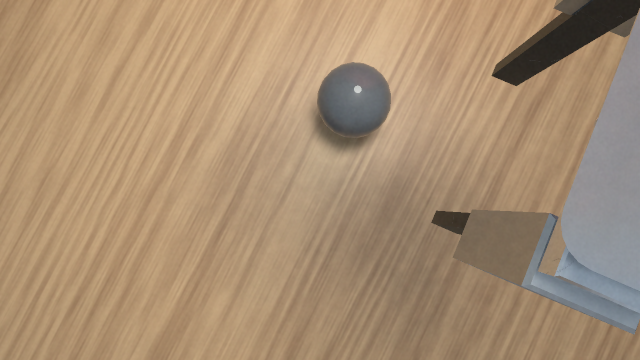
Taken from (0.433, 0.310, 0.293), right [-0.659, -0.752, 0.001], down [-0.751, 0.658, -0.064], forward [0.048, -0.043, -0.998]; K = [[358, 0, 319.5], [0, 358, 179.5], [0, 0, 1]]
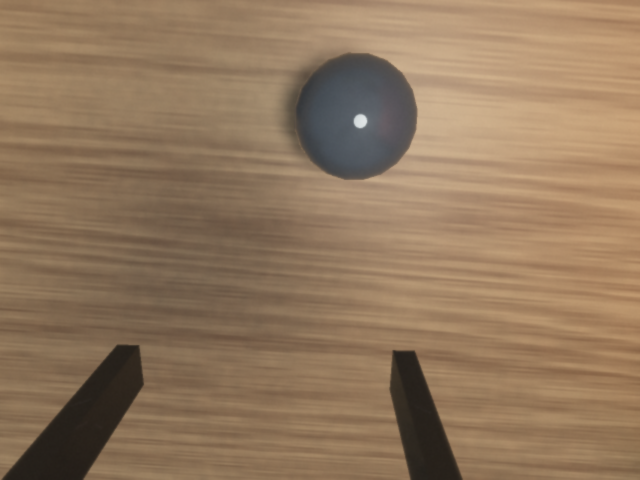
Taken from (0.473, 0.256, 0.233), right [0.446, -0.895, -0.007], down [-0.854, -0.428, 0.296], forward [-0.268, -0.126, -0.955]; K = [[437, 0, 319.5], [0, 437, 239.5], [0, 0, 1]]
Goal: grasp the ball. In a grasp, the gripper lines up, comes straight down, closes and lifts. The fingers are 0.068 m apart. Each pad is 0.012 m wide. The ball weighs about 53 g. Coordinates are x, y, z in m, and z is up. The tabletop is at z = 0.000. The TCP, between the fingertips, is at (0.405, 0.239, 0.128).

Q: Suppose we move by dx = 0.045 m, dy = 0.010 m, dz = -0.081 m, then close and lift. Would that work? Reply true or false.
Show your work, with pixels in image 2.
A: Open fingertips: (232, 160) and (393, 164)
Their height above the table: 0.047 m
Way in: clear.
The fingers overlap it by 0.005 m from their tips.
They meet a corner or a slope.
That's too steep for friction to hold.
Answer: false
